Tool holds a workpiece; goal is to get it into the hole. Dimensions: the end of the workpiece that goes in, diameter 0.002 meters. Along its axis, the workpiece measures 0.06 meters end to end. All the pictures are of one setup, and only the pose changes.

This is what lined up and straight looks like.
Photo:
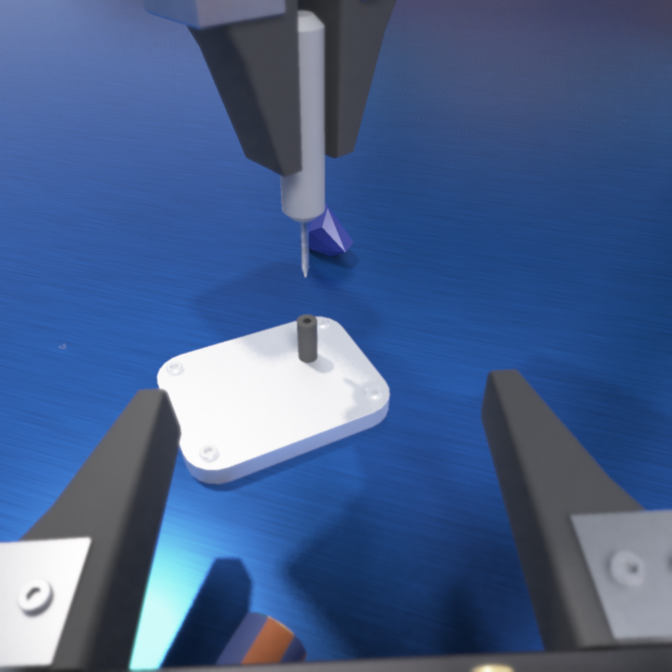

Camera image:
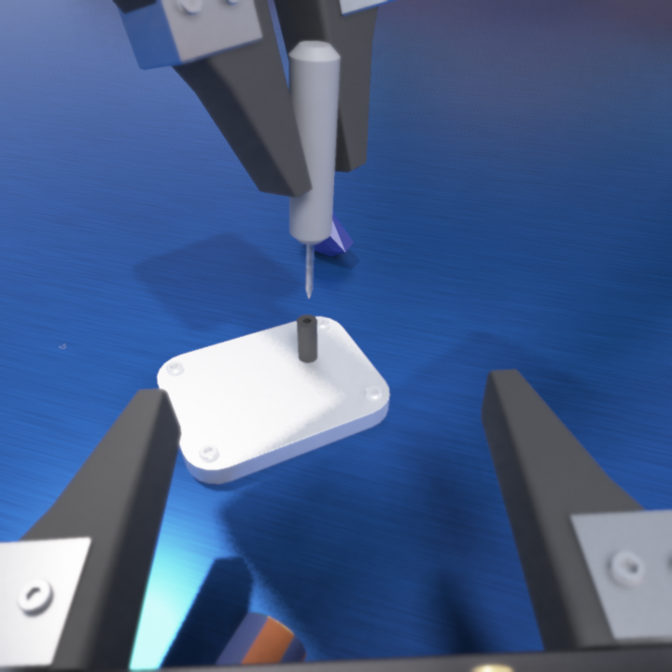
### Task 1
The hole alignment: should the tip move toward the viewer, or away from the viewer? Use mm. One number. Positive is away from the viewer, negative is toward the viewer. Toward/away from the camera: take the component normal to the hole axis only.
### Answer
2.5

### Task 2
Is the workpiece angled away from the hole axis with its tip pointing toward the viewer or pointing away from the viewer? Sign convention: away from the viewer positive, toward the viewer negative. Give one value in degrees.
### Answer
-2

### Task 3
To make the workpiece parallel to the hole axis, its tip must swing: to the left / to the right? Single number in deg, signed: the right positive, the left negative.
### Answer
2
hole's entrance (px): [306, 320]
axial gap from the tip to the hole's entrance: 9.5 mm

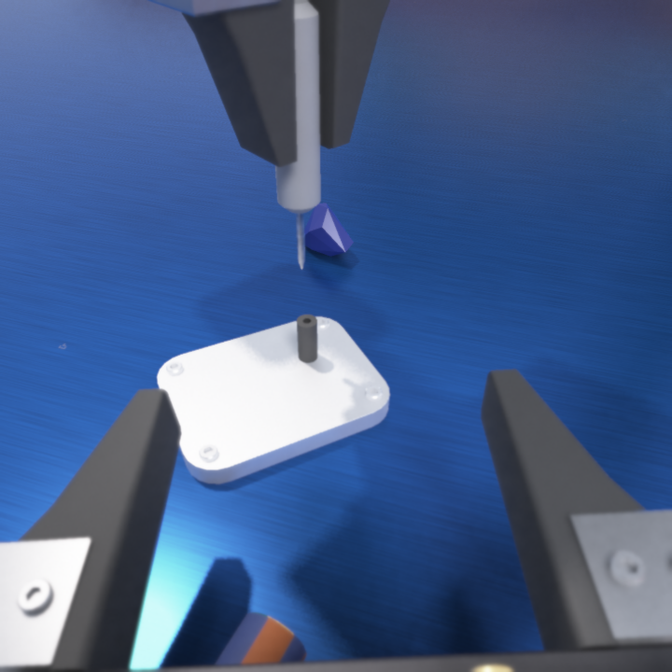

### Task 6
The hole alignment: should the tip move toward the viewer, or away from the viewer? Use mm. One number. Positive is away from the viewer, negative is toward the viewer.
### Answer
-0.6

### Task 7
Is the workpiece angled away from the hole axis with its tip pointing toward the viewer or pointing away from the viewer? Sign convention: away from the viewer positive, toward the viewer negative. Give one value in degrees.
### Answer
0

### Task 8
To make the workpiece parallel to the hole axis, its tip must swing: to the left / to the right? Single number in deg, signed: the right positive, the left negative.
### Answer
0
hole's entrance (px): [306, 320]
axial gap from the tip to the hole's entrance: 16.5 mm

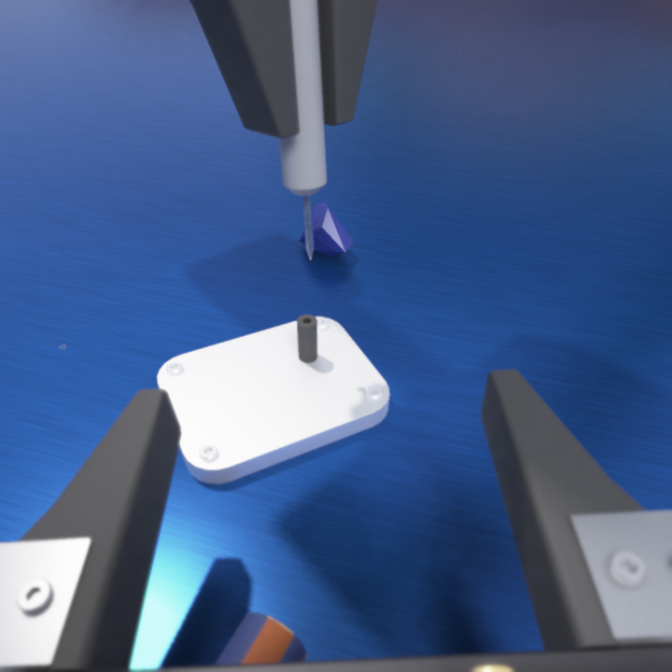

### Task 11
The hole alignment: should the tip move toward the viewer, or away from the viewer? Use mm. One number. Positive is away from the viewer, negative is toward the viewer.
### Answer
1.6

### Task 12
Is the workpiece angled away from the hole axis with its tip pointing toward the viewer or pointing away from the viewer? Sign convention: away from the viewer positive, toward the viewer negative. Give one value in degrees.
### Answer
-8

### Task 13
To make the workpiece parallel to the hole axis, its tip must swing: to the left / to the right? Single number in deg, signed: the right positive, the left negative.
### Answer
-3
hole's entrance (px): [306, 320]
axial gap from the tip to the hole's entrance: 20.7 mm

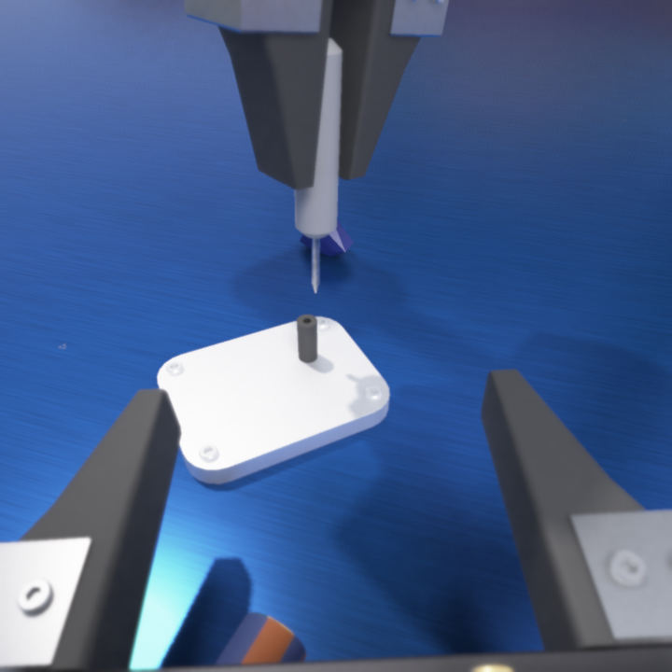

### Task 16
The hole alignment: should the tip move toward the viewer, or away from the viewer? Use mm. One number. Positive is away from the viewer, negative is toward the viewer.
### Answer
0.3

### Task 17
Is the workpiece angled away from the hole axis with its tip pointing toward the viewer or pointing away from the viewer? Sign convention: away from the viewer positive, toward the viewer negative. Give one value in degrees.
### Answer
-4

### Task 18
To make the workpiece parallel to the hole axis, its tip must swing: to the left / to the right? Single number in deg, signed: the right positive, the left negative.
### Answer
1
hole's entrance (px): [306, 320]
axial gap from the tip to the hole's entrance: 9.6 mm

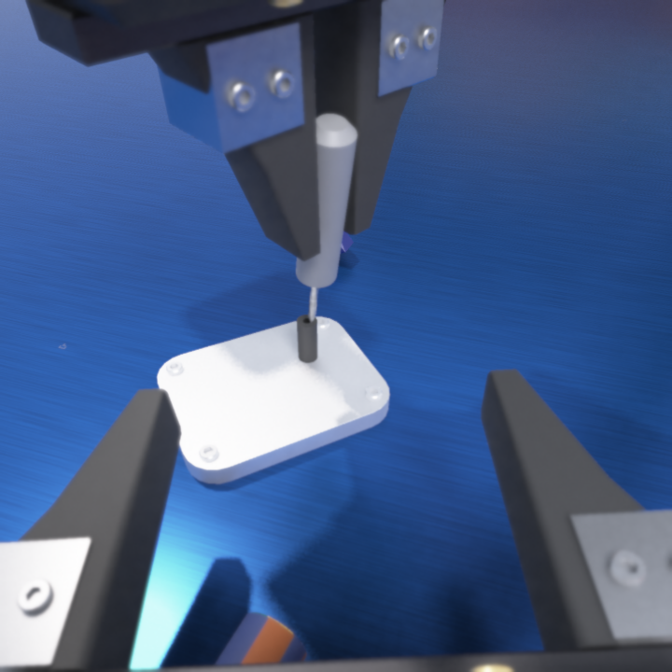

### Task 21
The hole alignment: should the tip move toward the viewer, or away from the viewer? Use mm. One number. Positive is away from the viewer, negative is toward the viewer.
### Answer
1.2

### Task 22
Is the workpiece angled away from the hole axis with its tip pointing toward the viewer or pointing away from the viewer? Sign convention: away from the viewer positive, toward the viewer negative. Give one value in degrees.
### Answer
12

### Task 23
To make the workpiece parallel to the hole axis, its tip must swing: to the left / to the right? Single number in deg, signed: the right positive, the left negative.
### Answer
5
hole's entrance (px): [306, 320]
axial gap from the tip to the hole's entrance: 0.2 mm

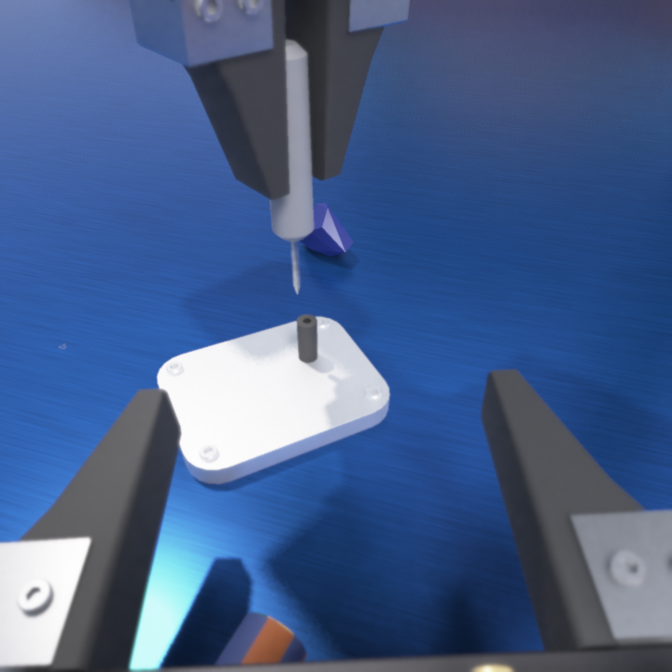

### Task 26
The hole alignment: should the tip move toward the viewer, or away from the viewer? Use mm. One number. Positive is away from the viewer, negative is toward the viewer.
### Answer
0.2

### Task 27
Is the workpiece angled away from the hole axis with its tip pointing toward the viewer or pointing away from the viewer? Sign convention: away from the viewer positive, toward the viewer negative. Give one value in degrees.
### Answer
-1

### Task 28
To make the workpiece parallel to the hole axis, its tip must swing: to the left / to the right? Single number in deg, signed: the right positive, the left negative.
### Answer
-1
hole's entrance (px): [306, 320]
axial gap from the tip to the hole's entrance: 9.3 mm
